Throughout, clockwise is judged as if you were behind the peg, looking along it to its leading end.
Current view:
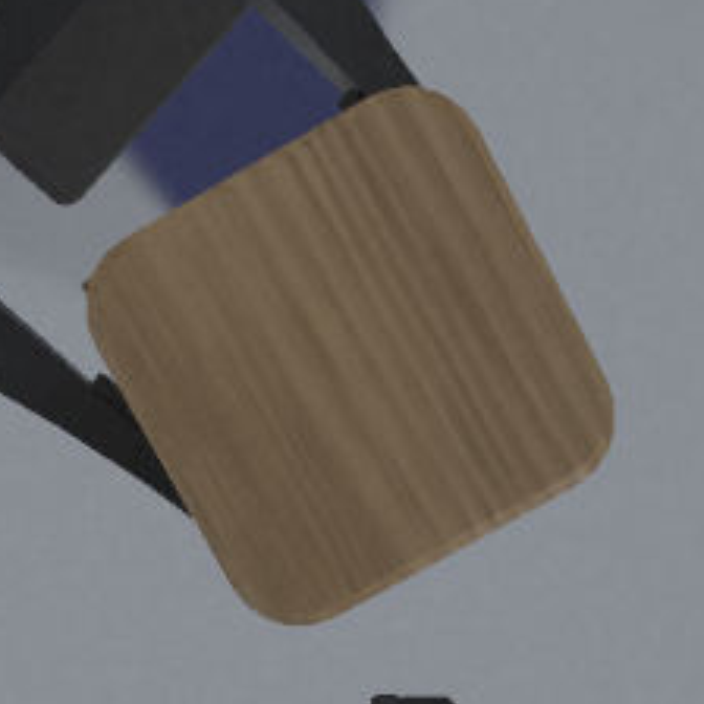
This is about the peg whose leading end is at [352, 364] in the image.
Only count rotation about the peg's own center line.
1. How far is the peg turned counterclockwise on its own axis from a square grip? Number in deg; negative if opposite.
19
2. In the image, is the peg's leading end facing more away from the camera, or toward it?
Toward
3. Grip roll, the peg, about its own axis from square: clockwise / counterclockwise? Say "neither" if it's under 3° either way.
Counterclockwise
